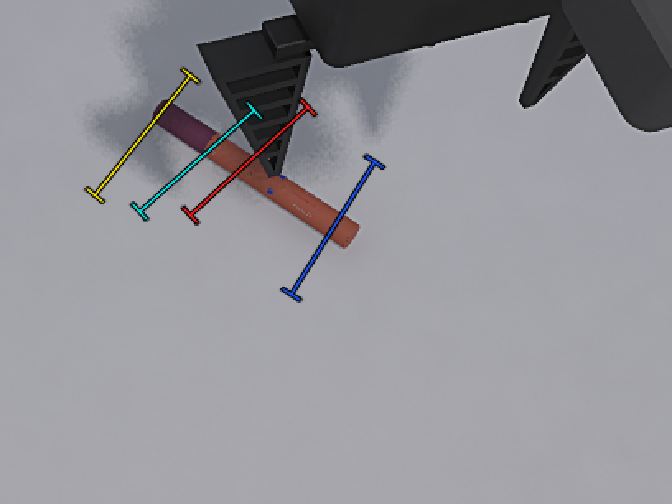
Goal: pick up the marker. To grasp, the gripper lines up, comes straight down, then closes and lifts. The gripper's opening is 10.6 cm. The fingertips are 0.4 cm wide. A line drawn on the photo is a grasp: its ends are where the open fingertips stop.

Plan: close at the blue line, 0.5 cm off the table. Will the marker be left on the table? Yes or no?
No
